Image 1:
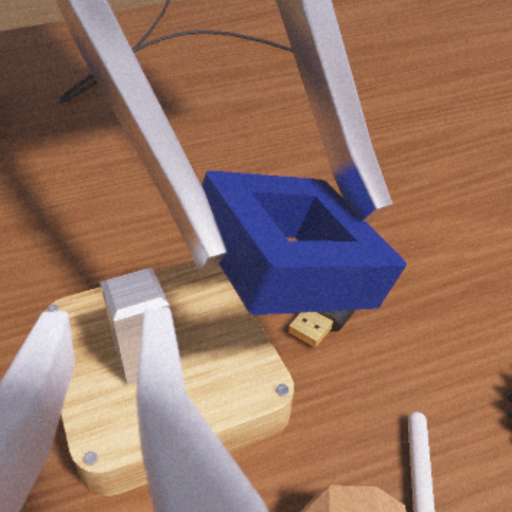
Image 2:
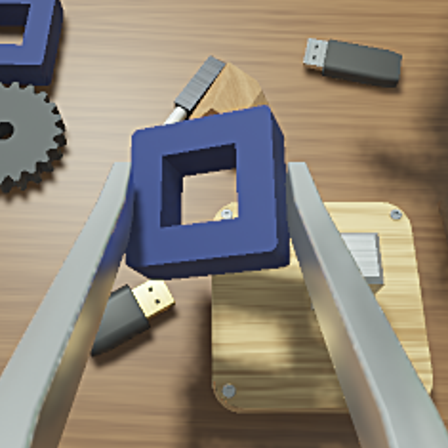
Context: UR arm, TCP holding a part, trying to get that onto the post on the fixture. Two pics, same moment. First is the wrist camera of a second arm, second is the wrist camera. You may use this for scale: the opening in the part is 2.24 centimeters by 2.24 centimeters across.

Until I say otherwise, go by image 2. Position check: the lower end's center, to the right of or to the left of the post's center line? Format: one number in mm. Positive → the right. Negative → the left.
-43.9
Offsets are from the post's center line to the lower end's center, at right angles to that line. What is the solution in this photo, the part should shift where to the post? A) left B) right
B
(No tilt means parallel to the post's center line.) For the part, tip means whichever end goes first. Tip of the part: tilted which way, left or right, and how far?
19° to the right
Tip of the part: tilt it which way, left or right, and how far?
19° to the left
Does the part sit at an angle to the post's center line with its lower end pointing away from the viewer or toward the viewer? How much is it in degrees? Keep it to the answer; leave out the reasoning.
Away, 8 degrees
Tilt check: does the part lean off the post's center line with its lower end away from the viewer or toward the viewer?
Away
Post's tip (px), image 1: (132, 288)
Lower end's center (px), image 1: (281, 260)
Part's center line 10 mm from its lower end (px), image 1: (295, 232)
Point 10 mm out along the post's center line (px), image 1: (128, 264)
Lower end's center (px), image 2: (216, 205)
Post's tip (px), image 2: (355, 255)
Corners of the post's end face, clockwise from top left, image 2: (331, 235), (374, 235), (379, 276), (335, 276)
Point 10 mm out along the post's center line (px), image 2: (362, 244)
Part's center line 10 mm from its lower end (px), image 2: (205, 192)
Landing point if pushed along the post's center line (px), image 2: (216, 215)
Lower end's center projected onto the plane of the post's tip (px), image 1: (280, 279)
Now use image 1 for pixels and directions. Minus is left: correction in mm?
-43.8 mm
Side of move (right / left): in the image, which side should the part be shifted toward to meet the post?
Left
